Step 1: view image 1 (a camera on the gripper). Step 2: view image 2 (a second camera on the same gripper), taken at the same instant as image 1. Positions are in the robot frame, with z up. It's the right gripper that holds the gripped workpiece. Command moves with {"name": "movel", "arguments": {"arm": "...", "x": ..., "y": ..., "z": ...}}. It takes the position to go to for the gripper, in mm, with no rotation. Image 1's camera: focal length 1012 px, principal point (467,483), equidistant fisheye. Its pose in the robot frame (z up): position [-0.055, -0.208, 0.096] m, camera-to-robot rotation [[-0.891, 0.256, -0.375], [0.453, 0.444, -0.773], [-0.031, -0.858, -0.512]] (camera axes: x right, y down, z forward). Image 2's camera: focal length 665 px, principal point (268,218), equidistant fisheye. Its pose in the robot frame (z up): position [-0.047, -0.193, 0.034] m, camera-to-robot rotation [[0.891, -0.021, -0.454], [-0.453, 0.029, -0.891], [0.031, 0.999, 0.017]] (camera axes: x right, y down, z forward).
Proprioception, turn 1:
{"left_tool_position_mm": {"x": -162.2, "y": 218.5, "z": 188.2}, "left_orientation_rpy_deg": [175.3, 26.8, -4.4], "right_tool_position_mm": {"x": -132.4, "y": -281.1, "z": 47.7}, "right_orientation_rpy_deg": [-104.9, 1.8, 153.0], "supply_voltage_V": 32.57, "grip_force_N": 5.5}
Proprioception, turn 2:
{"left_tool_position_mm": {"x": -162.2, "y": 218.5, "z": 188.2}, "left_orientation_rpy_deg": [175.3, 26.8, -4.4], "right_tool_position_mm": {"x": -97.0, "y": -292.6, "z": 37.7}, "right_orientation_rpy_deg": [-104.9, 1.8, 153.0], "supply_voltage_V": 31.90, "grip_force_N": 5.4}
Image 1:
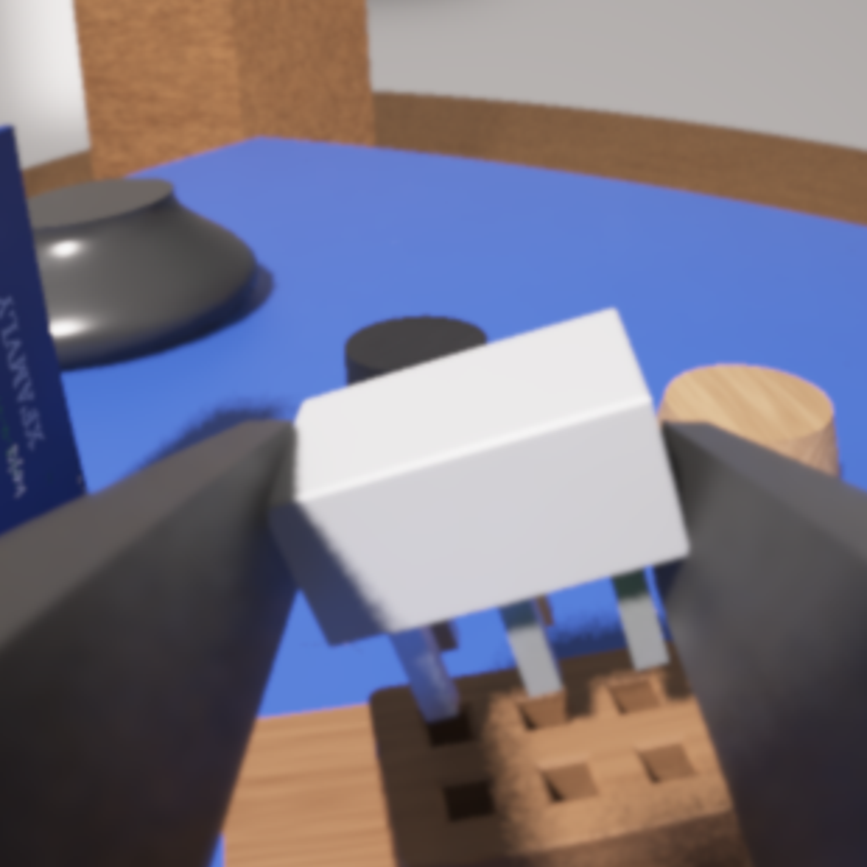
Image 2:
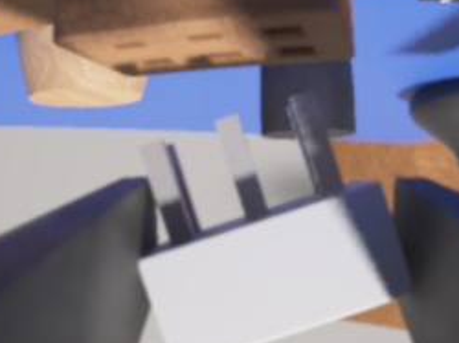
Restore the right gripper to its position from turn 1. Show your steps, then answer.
Now at {"x": -97.0, "y": -292.6, "z": 37.7}
Move by {"x": -35.4, "y": 11.5, "z": 10.0}
x: -97.0 - 35.4 = -132.4
y: -292.6 + 11.5 = -281.1
z: 37.7 + 10.0 = 47.7
So: {"name": "movel", "arguments": {"arm": "right", "x": -132.4, "y": -281.1, "z": 47.7}}

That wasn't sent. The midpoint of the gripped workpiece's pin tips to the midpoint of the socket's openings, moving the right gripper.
{"name": "movel", "arguments": {"arm": "right", "x": -96.6, "y": -288.1, "z": 26.6}}

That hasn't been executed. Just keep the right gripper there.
{"name": "movel", "arguments": {"arm": "right", "x": -97.0, "y": -292.6, "z": 37.7}}
